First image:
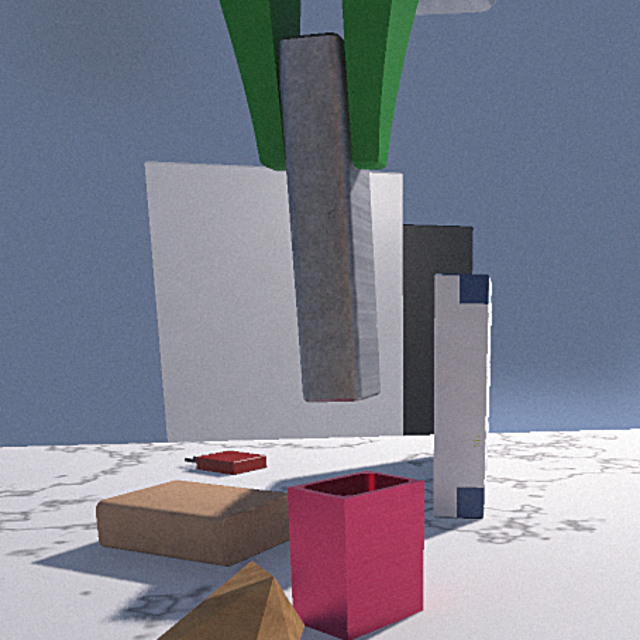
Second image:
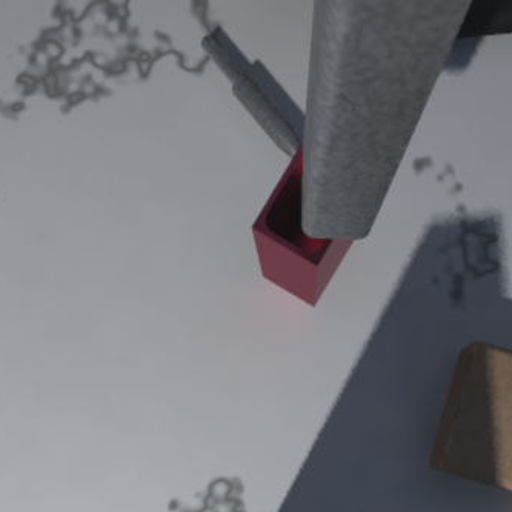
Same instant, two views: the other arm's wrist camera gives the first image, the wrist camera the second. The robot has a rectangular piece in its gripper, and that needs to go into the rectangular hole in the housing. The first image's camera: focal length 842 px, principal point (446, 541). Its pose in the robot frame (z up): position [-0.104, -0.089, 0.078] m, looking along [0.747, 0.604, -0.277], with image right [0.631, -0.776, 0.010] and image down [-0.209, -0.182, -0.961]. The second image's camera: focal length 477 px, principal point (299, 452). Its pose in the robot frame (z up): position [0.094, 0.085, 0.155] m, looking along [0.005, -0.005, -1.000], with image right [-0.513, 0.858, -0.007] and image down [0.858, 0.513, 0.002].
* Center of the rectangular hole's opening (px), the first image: (357, 483)
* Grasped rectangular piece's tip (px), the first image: (343, 398)
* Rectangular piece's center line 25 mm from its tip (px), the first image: (337, 292)
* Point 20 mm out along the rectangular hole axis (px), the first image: (355, 401)
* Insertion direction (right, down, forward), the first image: [-0.01, 0.96, 0.28]
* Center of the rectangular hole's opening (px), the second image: (312, 200)
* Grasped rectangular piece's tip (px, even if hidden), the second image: (336, 186)
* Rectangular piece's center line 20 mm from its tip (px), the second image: (350, 124)
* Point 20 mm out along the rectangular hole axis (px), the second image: (313, 150)
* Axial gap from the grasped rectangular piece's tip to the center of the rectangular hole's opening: 19.7 mm
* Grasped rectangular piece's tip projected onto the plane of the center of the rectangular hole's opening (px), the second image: (331, 229)
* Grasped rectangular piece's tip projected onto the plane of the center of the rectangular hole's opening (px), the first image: (345, 477)

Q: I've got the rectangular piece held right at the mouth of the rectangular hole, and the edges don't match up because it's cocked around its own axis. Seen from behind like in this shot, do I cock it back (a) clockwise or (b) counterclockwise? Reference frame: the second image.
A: a

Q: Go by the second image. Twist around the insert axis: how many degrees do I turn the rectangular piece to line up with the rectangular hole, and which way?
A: 30.0°, clockwise

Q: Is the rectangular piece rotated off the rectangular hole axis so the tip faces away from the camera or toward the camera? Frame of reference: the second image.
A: Away

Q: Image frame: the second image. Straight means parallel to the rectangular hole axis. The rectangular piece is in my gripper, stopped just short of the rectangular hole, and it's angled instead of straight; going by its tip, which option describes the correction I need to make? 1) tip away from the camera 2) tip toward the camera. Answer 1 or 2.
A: 2

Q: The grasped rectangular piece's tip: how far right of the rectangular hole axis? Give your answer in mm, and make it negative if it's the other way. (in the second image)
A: 5.4

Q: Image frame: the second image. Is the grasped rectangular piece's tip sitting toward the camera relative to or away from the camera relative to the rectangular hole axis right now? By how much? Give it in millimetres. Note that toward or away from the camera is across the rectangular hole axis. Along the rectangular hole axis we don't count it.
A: Toward, 7.0 mm

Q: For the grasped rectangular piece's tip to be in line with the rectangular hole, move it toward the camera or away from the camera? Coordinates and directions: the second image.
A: Away

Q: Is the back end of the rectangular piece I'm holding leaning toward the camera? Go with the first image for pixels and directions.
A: No.

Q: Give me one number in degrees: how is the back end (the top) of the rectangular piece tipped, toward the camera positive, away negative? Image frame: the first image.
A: -2.4°
